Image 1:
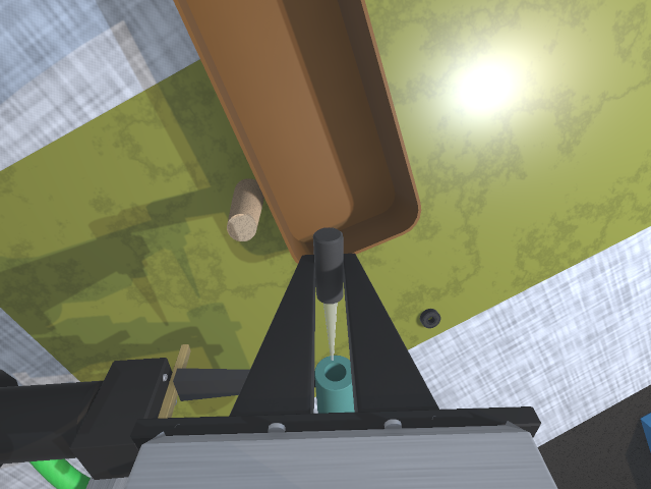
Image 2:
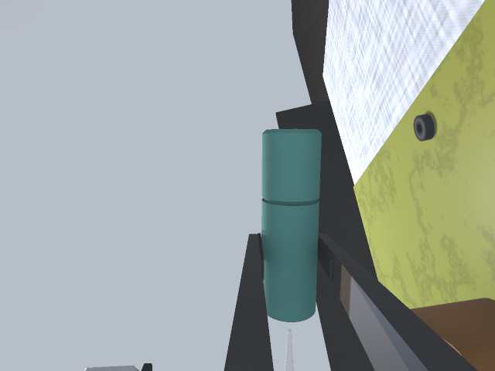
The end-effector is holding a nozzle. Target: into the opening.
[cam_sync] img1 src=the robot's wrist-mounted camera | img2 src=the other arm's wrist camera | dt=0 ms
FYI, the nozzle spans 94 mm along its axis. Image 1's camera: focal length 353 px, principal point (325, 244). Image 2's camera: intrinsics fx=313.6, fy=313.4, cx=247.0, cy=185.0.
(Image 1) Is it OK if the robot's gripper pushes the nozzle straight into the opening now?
Yes. It's lined up and straight, so guide it straight in.
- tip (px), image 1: (332, 359)
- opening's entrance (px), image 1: (335, 371)
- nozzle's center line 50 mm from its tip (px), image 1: (330, 301)
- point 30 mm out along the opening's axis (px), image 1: (334, 340)
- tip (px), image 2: (289, 329)
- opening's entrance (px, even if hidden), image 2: (288, 307)
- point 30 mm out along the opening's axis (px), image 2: (286, 361)
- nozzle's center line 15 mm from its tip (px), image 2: (289, 356)
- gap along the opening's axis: 11 mm
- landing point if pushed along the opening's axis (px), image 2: (290, 309)
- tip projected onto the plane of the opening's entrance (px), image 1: (332, 370)
